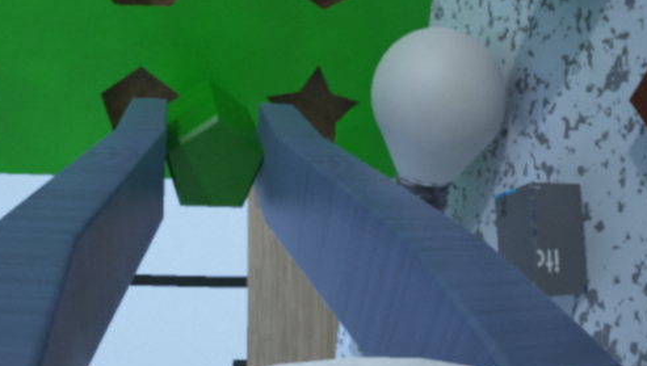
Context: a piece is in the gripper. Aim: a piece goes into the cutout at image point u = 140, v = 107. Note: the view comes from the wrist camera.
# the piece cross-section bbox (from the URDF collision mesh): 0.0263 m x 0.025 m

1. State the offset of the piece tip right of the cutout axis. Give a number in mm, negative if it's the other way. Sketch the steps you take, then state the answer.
Tip at (205, 119), cutout at (140, 107)
Gap along the axis ≈ 15.0 mm
Pushed straight in, it lands at (203, 106)
Its miss has a component of 63.0 px right
Scale that way ≈ 2.95 px/mm
Offset = 63.0 / 2.95 = 21.4 mm
So: 21.4
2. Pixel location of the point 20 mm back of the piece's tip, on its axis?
(209, 140)
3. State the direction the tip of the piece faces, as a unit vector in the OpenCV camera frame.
[-0.05, -0.40, 0.91]
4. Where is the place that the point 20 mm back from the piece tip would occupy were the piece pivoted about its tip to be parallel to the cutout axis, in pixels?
(209, 141)
